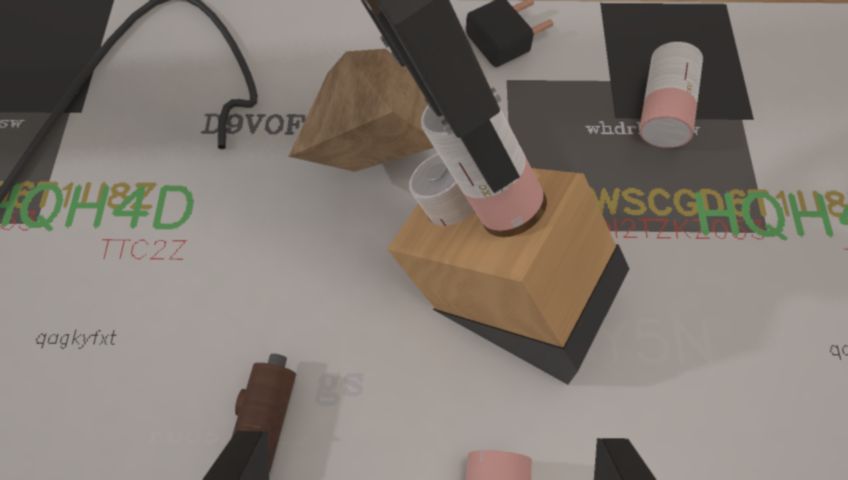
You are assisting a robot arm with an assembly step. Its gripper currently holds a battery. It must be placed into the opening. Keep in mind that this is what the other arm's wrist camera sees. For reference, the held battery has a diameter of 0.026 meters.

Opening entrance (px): (514, 210)
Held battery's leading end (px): (511, 204)
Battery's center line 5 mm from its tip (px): (506, 195)
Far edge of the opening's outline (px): (503, 191)
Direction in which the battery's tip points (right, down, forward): [0.46, 0.62, 0.64]
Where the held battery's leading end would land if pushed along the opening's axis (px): (517, 216)
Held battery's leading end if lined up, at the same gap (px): (507, 198)

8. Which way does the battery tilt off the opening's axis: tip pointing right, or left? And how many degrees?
0°

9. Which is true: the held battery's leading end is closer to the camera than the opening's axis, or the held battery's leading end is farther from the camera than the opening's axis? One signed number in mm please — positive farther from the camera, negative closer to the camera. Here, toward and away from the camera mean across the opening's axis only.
-4.0

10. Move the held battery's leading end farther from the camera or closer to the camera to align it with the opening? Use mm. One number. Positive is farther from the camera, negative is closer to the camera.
4.0
